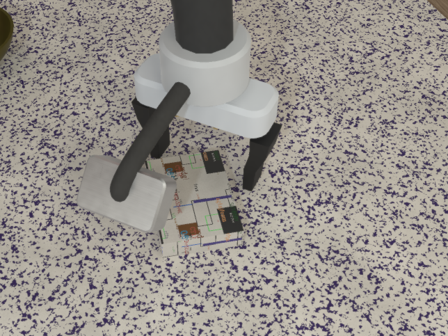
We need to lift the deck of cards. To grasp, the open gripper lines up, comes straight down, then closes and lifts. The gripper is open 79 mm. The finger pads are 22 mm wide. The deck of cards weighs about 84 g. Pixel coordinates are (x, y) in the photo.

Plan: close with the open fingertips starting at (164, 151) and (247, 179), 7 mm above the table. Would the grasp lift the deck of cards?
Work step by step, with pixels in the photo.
Way in: clear.
The fingers overlap it by 11 mm from their tips.
They meet a corner or a slope.
That's too steep for friction to hold.
Answer: No.
